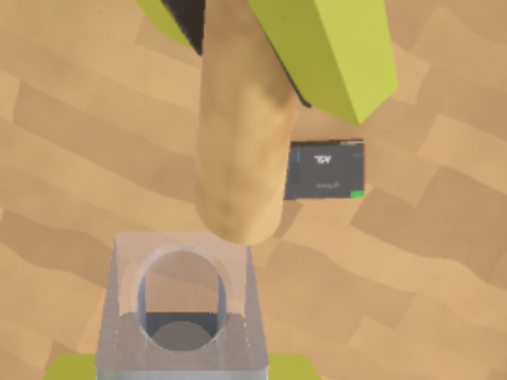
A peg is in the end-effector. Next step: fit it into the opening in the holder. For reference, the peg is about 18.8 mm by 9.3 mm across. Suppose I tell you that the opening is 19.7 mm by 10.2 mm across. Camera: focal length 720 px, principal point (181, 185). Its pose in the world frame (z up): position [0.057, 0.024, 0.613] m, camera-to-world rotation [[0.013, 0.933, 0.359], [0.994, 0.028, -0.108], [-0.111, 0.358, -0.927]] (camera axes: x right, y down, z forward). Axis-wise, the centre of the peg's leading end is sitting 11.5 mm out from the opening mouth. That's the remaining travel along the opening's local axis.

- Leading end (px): (236, 200)
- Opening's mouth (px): (181, 291)
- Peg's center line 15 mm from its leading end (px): (249, 64)
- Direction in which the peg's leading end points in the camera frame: [-0.05, 0.90, 0.44]
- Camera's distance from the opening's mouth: 8.3 cm
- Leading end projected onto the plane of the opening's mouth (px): (233, 289)
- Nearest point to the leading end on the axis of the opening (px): (181, 201)
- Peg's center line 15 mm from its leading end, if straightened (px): (242, 64)
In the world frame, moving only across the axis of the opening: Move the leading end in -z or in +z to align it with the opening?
+z
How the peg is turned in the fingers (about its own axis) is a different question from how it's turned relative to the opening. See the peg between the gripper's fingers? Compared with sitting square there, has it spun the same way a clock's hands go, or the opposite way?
It has spun the same way as a clock's hands, by 31.2°.
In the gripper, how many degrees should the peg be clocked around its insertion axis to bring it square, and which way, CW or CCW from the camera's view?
31.2° CCW
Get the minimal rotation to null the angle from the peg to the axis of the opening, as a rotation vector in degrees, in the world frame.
[0, 1, 3]
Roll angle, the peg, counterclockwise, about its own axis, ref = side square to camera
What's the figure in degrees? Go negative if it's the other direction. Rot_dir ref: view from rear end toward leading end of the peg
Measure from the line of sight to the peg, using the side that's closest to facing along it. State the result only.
6.6
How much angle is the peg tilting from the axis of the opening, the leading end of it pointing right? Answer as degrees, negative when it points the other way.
-2.7
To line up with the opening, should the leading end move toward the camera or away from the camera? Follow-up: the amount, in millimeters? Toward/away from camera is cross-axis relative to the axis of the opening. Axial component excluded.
Toward, 0.6 mm
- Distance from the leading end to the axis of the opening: 5.9 mm
